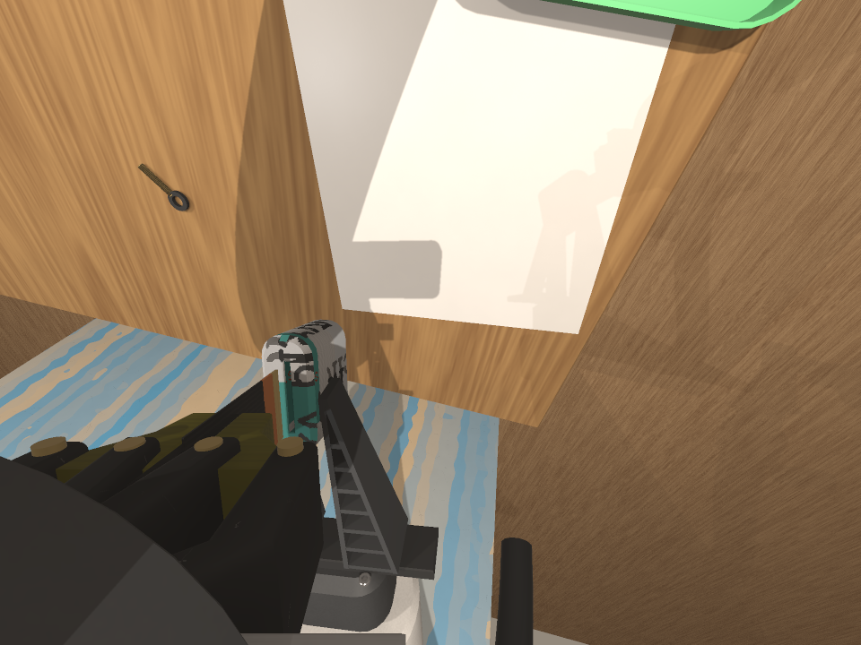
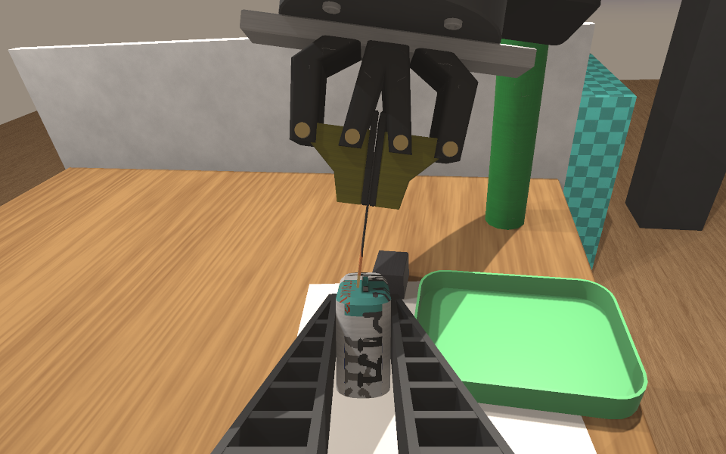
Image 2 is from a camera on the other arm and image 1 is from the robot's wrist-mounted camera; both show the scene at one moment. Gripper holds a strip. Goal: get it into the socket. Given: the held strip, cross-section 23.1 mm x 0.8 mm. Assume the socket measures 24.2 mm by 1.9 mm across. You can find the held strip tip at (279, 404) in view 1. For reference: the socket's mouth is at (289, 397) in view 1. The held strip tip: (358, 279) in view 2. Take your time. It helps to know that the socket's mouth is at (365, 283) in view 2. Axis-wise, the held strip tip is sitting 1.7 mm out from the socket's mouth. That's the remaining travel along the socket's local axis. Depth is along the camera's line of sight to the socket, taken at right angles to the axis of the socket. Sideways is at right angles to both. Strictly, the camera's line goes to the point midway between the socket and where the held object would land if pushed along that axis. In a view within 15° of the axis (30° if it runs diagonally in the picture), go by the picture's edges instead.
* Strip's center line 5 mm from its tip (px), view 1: (272, 410)
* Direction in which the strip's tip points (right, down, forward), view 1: [0.00, -0.18, 0.98]
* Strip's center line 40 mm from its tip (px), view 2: (372, 162)
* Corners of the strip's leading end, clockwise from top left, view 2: (357, 272), (359, 272), (359, 287), (356, 287)
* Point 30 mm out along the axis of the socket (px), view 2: (366, 196)
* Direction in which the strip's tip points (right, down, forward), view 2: [-0.12, 0.99, 0.10]
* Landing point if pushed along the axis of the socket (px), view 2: (358, 284)
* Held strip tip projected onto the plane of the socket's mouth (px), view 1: (282, 402)

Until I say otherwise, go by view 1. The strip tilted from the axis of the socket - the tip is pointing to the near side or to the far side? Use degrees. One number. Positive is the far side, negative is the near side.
+5.3

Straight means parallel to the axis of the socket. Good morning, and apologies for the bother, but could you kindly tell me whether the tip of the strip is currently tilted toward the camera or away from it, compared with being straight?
Away

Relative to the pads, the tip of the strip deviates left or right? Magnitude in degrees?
0.0 degrees

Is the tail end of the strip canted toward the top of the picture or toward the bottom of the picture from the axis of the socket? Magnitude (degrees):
Down, 4.4 degrees

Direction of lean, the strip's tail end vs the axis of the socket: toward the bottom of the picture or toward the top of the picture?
Down

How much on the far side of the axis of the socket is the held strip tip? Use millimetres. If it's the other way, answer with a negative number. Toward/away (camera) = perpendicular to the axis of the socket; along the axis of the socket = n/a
+3.0

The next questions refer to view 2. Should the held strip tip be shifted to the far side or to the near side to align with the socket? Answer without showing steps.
Far side
